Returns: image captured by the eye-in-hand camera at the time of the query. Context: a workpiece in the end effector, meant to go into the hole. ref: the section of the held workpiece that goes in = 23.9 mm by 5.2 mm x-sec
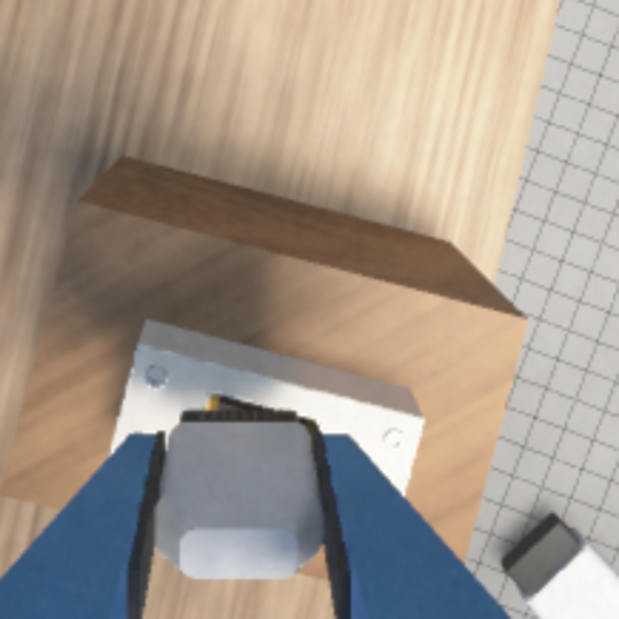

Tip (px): (239, 422)
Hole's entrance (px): (262, 419)
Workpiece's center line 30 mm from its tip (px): (239, 525)
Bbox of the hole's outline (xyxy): [205, 395, 318, 444]
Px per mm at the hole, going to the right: 4.7
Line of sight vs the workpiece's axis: 29°
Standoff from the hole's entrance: 10.3 mm
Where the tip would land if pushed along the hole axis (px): (239, 396)
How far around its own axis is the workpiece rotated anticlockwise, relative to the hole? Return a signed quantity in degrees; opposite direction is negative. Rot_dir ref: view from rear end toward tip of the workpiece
+15
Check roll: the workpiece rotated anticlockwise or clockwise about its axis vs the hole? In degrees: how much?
Anticlockwise, 15°
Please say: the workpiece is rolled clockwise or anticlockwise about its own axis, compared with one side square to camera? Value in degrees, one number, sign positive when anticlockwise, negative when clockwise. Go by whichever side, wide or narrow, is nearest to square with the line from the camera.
0
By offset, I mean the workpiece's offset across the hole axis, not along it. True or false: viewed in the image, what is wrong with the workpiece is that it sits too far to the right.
False
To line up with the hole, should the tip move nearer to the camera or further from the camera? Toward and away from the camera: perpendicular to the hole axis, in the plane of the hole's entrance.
Further
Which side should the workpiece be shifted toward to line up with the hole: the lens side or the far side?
the far side
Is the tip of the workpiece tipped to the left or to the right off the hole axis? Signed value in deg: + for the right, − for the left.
0
